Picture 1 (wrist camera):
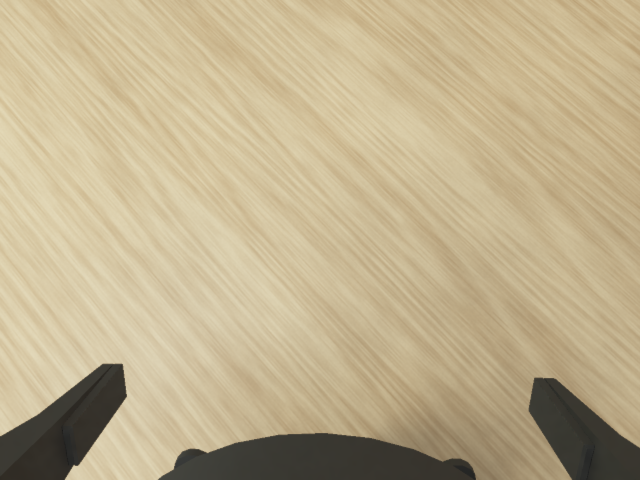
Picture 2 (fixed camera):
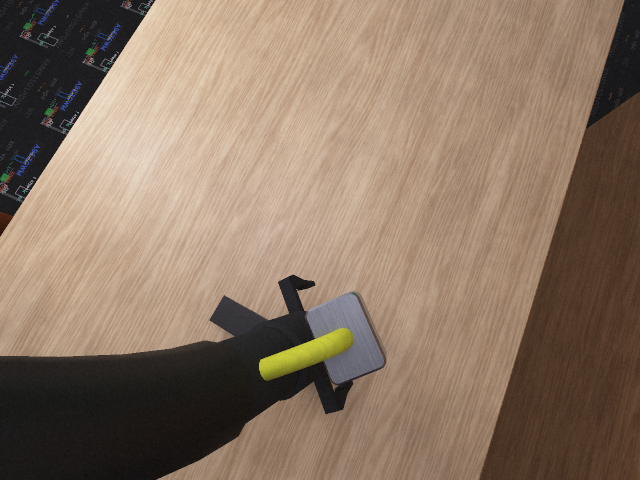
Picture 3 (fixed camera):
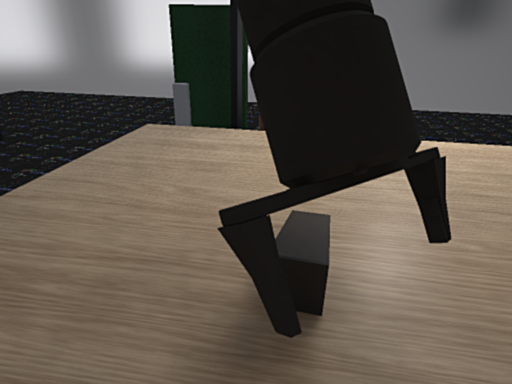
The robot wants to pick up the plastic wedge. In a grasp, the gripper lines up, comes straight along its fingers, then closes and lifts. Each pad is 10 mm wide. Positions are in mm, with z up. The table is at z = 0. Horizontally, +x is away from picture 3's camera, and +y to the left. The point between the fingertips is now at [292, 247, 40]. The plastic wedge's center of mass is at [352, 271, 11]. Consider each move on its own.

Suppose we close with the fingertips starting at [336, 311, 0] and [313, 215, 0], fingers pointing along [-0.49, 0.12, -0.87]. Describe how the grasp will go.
A finger hits the table on the way in.

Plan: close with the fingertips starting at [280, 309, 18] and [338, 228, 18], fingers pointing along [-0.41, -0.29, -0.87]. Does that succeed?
No

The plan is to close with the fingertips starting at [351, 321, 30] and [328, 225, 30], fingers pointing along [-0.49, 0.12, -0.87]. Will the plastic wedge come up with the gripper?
No

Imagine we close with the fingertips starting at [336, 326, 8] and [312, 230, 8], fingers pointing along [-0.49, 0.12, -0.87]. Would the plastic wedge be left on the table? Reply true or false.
false

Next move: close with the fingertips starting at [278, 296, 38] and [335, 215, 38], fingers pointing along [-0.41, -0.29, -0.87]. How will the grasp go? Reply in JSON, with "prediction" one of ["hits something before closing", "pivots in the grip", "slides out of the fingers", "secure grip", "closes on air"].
{"prediction": "closes on air"}

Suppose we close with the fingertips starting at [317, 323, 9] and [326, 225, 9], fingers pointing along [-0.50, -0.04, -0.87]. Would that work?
Yes
